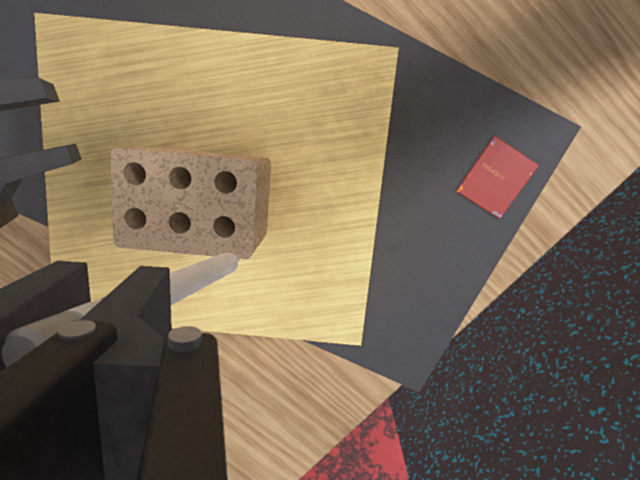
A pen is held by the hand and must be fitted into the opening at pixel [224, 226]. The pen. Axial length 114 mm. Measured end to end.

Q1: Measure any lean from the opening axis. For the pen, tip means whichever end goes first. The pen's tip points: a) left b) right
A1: b
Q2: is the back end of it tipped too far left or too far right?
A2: left
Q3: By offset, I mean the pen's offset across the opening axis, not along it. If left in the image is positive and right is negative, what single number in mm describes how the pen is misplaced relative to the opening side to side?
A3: -6.2 mm
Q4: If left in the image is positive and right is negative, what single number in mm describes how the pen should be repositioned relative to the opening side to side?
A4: +6.2 mm
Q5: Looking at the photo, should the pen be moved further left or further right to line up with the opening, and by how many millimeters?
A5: Further left, 6.2 mm
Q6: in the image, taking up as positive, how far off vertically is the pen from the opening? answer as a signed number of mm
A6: -13.8 mm
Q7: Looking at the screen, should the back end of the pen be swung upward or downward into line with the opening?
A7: downward
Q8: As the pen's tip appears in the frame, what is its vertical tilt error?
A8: Tip tilted down
